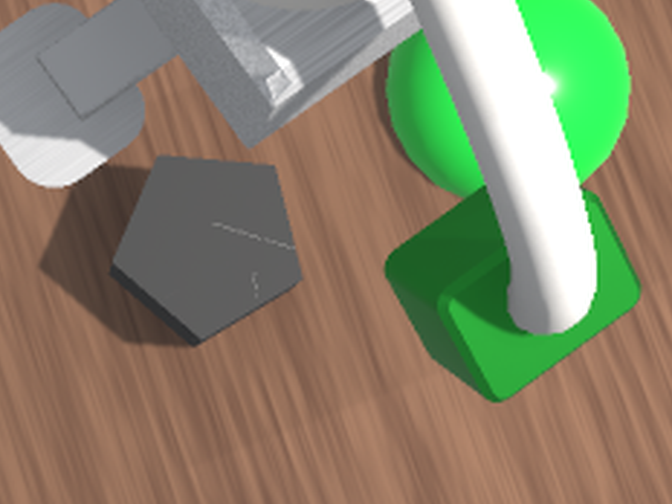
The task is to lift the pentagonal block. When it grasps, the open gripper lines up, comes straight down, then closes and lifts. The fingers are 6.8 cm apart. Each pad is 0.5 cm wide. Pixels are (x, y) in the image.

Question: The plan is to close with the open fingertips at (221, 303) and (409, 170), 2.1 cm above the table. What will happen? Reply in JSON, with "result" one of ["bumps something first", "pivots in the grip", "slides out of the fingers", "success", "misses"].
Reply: {"result": "bumps something first"}
